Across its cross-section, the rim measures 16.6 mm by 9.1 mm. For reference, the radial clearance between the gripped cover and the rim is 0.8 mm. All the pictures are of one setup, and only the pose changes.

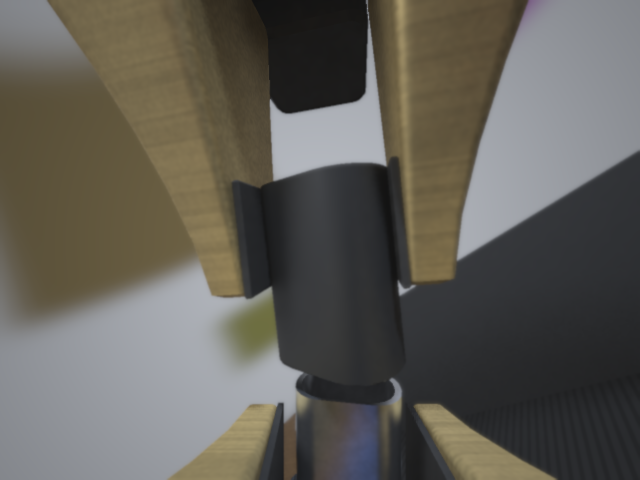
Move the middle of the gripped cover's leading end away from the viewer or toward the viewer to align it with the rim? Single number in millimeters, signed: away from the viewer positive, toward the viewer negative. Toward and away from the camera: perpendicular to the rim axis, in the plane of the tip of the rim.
-1

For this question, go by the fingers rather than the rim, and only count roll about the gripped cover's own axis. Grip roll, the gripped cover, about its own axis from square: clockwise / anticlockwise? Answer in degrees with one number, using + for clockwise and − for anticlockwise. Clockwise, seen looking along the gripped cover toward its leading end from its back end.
29

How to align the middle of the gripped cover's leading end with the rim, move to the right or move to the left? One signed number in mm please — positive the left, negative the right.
-1
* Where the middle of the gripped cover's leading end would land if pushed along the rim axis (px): [338, 380]
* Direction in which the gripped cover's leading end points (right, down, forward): [0.11, 0.99, 0.03]

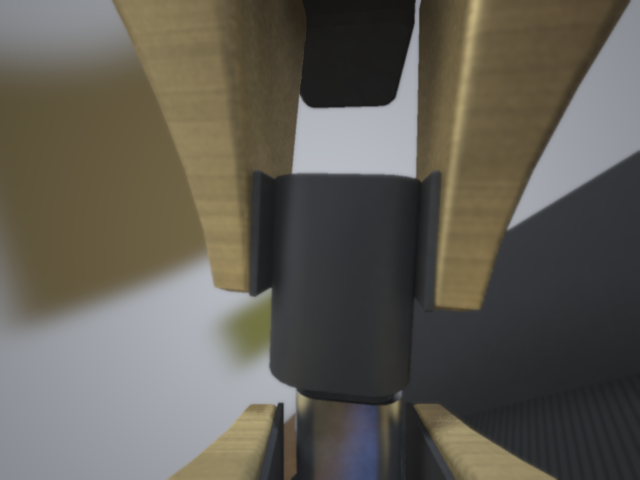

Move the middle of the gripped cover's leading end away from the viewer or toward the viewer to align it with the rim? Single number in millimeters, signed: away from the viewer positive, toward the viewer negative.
1

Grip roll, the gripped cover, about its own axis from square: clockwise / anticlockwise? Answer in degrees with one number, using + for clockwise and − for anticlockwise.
-3

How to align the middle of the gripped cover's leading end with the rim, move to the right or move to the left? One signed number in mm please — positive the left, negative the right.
-1
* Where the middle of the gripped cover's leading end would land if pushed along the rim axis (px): [338, 387]
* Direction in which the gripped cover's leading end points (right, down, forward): [-0.04, 1.00, 0.05]

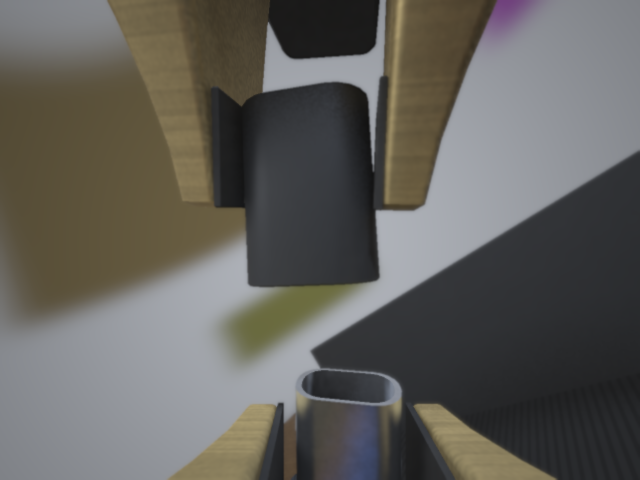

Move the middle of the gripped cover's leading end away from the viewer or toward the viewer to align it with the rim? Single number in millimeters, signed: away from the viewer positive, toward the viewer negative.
-2

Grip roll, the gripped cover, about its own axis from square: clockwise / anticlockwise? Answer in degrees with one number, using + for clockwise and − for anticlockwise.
0

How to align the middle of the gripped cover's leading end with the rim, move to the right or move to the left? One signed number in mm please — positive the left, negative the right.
-5
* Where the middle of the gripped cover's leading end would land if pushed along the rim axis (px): [314, 378]
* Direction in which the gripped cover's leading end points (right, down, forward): [0.05, 1.00, -0.06]

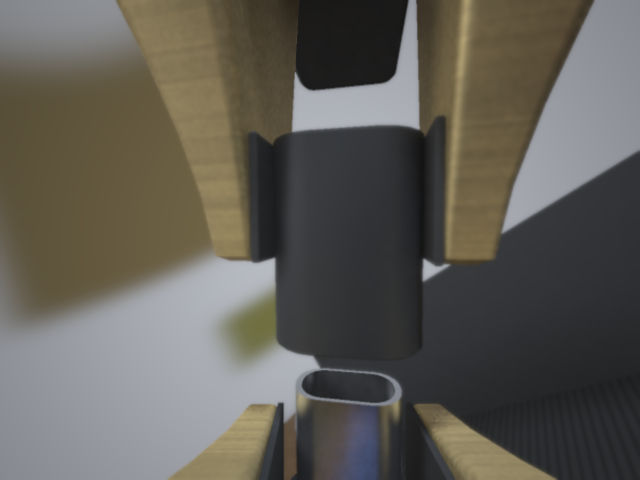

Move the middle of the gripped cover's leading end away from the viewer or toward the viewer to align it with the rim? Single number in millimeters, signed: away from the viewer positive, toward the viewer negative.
2

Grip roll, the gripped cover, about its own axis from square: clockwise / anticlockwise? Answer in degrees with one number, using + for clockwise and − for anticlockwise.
-2

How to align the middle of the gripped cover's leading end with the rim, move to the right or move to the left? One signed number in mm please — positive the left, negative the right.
0
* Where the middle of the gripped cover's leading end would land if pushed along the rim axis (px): [347, 391]
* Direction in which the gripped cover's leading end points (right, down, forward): [0.01, 1.00, 0.05]

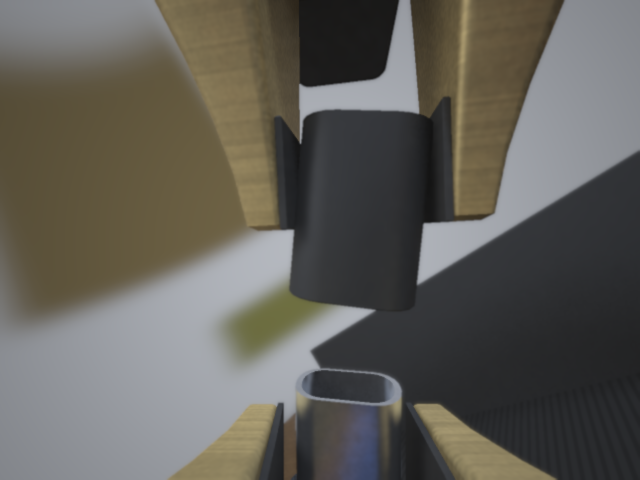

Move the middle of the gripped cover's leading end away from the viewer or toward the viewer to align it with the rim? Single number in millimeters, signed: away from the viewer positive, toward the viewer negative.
-5

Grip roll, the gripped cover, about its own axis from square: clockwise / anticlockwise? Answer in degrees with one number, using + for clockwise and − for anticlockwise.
0

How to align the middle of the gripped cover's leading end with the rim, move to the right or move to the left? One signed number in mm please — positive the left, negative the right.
1
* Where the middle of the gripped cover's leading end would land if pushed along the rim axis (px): [350, 370]
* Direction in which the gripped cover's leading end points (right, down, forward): [-0.09, 0.99, 0.06]

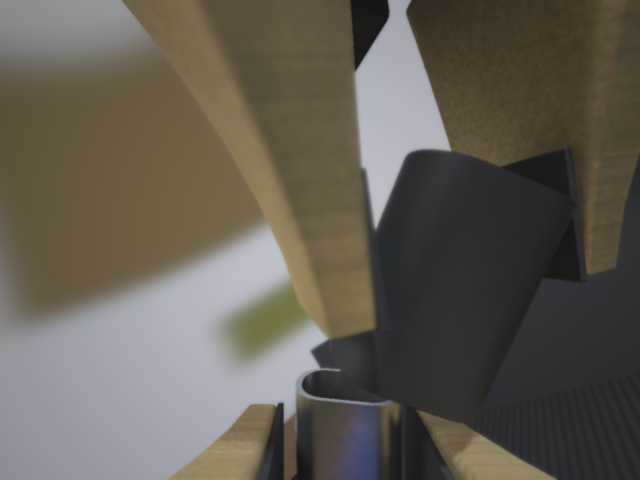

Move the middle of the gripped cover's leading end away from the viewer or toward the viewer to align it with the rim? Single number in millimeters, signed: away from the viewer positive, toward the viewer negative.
3

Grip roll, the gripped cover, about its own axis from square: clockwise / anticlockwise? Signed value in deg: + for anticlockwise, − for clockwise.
-14

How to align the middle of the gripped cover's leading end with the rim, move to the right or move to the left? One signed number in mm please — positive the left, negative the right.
8
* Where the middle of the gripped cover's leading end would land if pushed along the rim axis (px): [398, 403]
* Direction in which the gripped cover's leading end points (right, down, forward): [-0.36, 0.93, 0.09]

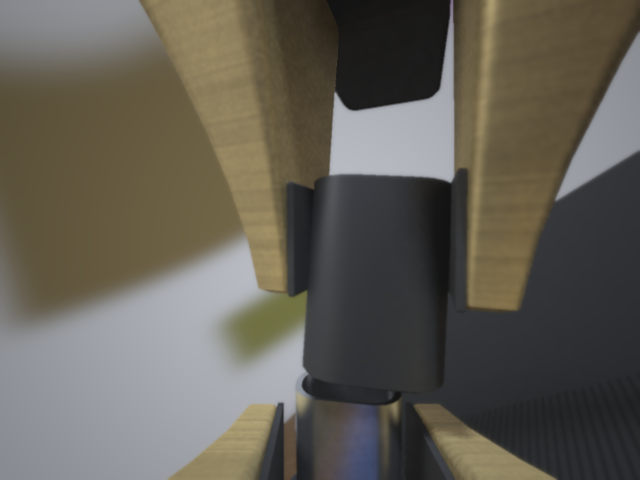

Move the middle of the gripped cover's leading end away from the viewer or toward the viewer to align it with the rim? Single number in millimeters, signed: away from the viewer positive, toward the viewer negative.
0

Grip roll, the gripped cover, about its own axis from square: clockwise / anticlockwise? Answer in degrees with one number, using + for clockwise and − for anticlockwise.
-16

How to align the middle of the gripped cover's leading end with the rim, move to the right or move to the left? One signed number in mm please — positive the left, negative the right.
4
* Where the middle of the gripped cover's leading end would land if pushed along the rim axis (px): [369, 386]
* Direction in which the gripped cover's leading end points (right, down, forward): [-0.07, 1.00, -0.04]

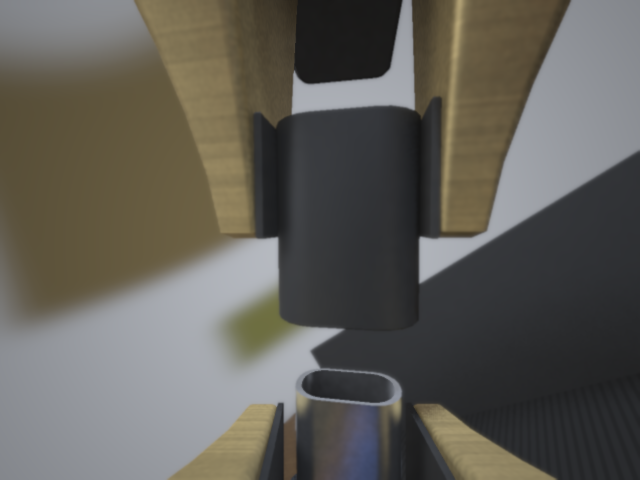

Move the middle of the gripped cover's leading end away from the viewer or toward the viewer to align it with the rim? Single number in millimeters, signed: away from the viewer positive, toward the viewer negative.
0

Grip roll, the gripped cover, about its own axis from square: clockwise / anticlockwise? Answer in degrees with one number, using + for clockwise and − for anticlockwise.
0

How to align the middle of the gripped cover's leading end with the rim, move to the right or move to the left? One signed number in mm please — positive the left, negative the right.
0
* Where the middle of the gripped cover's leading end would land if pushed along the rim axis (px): [347, 384]
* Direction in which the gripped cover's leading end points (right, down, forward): [0.01, 1.00, 0.05]
